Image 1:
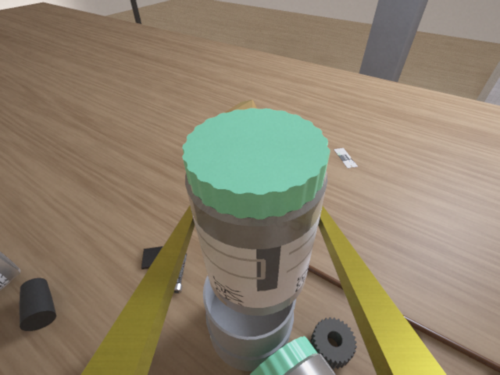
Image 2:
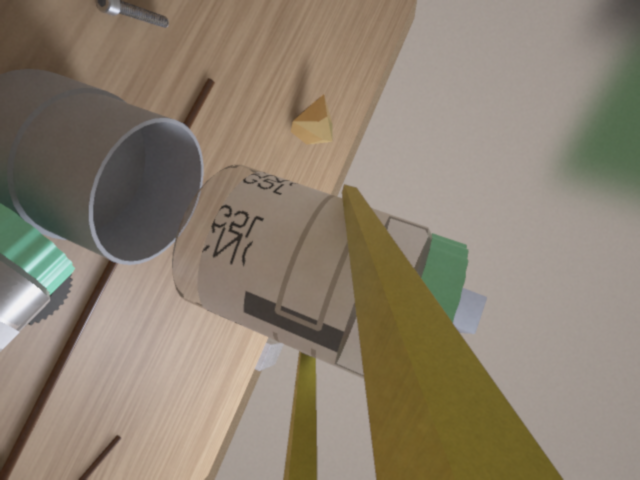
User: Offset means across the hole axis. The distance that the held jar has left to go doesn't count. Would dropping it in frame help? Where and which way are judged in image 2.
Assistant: No

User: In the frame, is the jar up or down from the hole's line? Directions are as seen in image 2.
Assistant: It's down from the line in the frame.
